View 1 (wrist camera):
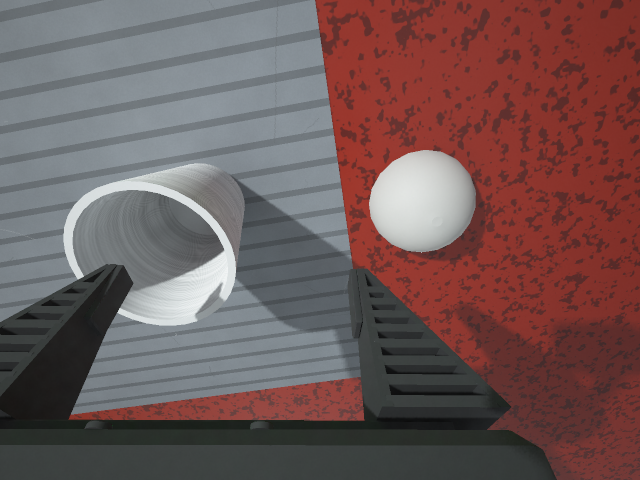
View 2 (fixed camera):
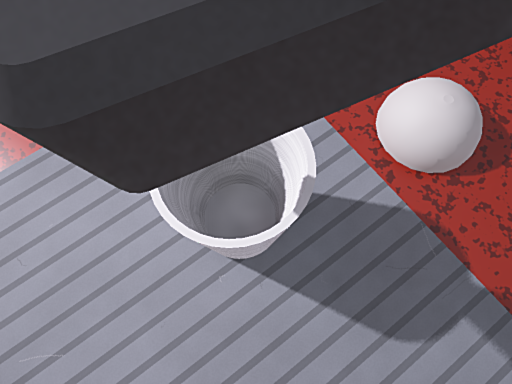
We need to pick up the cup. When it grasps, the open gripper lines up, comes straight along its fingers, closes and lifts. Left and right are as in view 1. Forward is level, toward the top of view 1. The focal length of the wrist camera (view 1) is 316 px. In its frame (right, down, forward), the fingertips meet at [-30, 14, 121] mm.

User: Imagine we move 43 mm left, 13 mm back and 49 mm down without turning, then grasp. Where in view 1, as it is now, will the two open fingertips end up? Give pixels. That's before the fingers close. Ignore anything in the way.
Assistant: [101, 245] and [258, 248]

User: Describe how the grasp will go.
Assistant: It's held firmly, and lifts cleanly.
